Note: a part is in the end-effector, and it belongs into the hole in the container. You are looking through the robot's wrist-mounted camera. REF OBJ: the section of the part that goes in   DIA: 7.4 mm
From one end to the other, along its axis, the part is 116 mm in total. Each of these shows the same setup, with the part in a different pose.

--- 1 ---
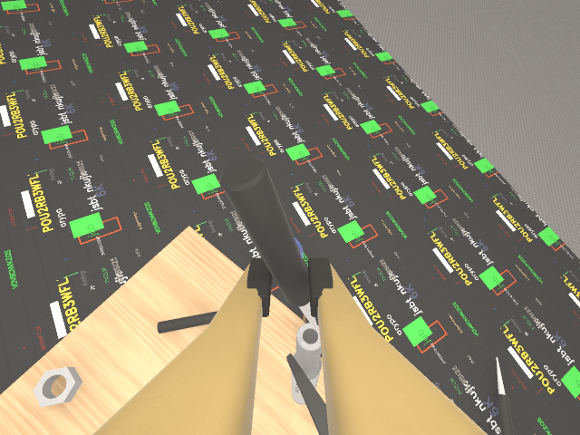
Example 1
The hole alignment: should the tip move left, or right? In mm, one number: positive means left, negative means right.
3
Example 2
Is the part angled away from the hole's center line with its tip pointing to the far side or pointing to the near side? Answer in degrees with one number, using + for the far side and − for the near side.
3

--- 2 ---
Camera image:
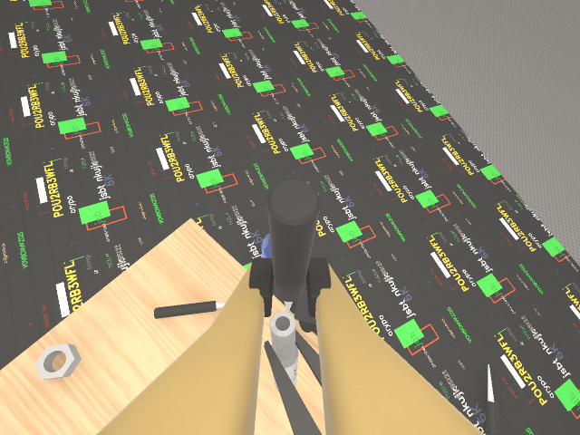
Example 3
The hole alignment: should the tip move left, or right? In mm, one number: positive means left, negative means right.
3
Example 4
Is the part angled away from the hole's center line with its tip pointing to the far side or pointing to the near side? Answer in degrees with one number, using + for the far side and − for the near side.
12

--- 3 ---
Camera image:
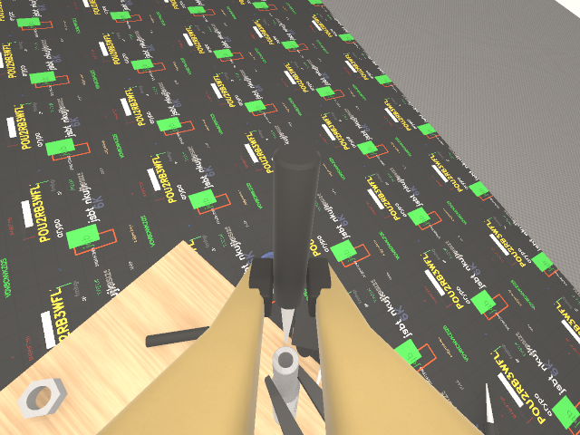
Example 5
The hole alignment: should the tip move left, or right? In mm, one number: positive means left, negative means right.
0
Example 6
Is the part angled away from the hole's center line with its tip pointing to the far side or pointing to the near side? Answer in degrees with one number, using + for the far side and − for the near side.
-3

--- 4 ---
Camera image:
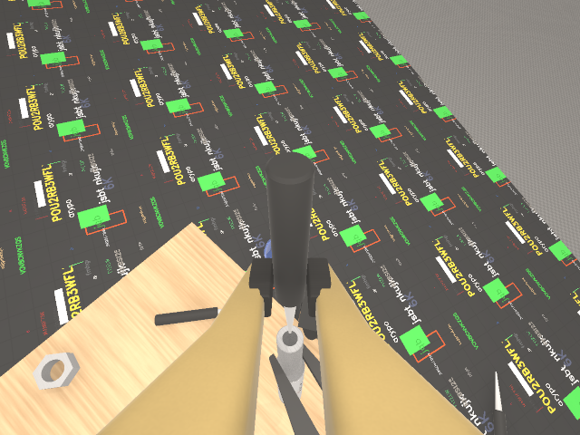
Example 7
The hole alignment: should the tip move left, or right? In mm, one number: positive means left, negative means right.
0
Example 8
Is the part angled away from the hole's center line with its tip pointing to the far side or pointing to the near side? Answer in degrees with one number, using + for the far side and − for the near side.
0

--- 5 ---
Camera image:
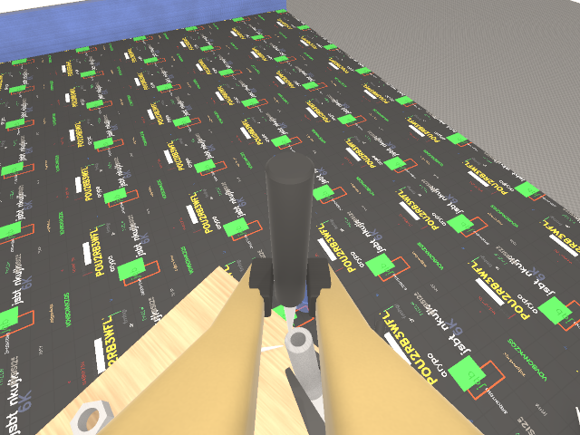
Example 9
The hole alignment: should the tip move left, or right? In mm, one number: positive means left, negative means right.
-3
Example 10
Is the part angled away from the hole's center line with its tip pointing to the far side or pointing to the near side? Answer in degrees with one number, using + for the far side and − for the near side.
13
